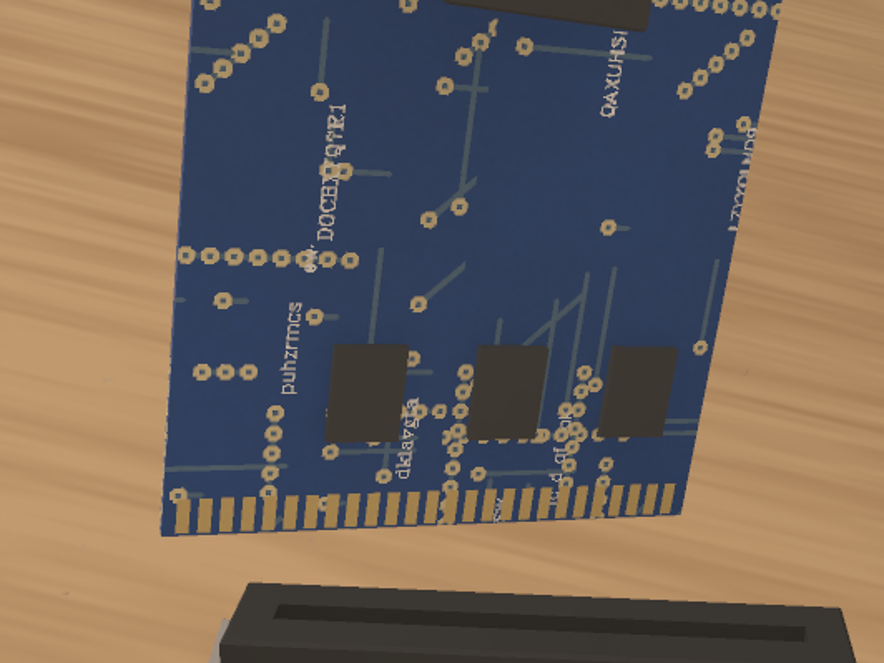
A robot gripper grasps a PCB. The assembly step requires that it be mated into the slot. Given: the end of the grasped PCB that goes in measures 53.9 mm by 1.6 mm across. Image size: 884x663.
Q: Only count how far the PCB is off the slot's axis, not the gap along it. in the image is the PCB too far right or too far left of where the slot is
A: too far left

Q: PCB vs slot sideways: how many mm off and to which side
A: 10.6 mm, left

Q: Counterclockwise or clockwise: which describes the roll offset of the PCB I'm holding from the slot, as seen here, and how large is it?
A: Counterclockwise, 22°.

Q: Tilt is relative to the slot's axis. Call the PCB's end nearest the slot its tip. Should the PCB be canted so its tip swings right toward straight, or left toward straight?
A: Right

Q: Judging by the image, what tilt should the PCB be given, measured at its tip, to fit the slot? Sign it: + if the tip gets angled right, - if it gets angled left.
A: 7°

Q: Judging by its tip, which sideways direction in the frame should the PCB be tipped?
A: Right
